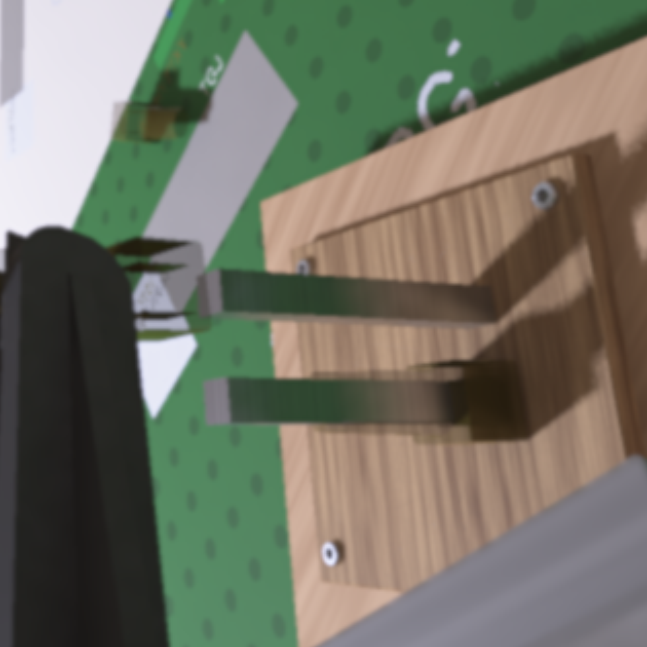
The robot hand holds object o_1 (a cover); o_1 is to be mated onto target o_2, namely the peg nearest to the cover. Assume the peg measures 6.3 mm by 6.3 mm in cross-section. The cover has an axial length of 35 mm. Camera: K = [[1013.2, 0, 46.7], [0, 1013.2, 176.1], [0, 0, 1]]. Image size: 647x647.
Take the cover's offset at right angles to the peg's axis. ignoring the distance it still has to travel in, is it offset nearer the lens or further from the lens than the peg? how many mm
nearer the lens, 1.2 mm

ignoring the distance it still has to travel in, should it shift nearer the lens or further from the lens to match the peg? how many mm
further from the lens, 1.2 mm

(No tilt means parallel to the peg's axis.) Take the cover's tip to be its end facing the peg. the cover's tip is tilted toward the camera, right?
no

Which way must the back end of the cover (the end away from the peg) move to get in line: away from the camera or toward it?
Away from the camera

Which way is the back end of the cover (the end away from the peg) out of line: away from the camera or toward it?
Toward it

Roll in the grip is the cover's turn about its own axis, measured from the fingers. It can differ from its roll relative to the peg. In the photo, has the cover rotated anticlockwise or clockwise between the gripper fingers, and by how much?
It has rotated 25° clockwise between the fingers.

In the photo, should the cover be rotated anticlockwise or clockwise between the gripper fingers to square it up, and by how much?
It should be rotated 25° anticlockwise between the fingers.

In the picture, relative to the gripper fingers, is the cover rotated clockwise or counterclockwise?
It's rotated clockwise.
